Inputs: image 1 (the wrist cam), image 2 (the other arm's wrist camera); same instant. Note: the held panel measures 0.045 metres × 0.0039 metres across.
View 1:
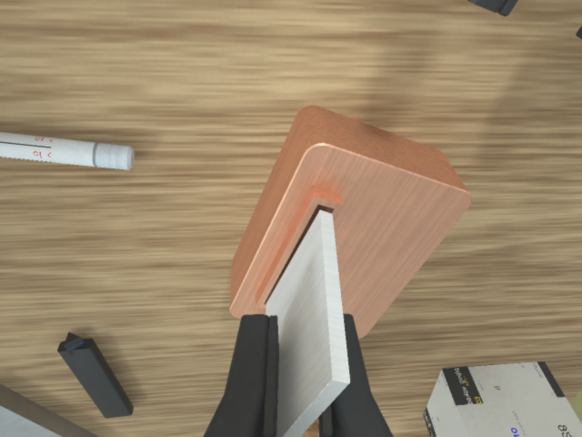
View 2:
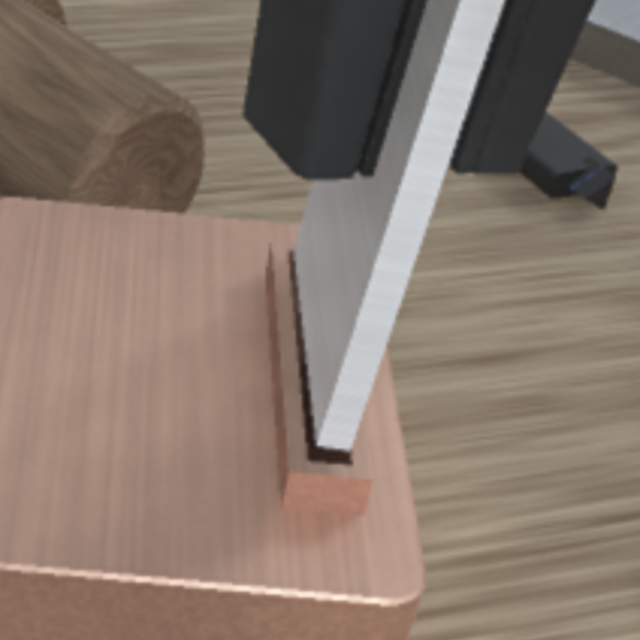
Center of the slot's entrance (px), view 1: [295, 260]
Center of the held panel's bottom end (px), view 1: [296, 262]
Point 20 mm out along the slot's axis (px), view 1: [301, 309]
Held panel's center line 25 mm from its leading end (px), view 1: [296, 326]
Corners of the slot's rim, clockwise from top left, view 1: [317, 204], [334, 208], [277, 307], [263, 304]
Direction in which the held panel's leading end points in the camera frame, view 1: [-0.01, -0.64, 0.77]
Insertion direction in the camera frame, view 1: [-0.09, -0.63, 0.77]
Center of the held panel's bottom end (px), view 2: [318, 342]
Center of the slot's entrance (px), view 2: [317, 347]
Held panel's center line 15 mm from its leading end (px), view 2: [350, 237]
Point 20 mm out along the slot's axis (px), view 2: [348, 207]
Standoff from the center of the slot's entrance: 1.0 mm
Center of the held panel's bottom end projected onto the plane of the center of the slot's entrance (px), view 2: [317, 348]
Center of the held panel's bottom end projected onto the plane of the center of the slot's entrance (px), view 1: [296, 260]
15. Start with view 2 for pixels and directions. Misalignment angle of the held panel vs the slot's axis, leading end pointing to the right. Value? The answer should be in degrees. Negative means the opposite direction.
-4
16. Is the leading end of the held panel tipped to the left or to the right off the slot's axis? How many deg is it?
4° left
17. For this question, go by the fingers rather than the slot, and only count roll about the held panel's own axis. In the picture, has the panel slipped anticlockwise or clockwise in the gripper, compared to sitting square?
clockwise
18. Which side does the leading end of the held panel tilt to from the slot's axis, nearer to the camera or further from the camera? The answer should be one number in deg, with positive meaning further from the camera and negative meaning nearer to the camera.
-3
